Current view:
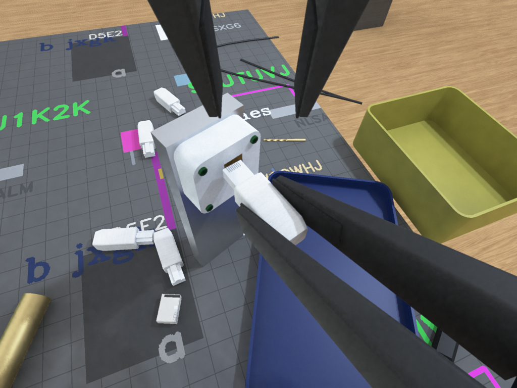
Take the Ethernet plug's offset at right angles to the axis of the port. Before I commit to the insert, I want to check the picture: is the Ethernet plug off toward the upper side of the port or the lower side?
It's off toward the lower side in the picture.
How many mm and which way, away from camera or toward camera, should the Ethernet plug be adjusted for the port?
2 mm away from the camera.
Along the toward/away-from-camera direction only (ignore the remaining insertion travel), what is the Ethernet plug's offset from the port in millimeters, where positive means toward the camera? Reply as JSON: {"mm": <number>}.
{"mm": 2}
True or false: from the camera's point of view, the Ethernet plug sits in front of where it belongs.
True
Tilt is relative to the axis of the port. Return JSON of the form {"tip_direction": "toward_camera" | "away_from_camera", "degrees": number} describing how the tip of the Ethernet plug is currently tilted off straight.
{"tip_direction": "away_from_camera", "degrees": 3.5}
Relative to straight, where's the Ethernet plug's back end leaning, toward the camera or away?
It's leaning toward the camera.
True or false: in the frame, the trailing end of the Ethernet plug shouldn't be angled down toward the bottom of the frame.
True
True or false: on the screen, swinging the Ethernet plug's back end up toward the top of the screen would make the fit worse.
False
